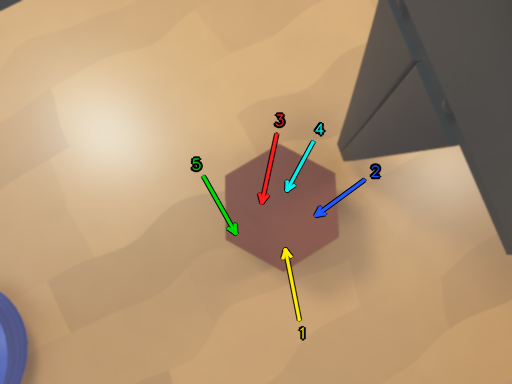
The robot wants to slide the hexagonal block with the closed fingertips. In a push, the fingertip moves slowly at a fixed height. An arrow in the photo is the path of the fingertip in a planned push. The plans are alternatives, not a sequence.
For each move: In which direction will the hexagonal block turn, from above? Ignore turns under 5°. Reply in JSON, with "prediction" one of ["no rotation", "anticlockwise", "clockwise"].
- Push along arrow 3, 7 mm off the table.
{"prediction": "anticlockwise"}
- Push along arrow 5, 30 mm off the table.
{"prediction": "anticlockwise"}
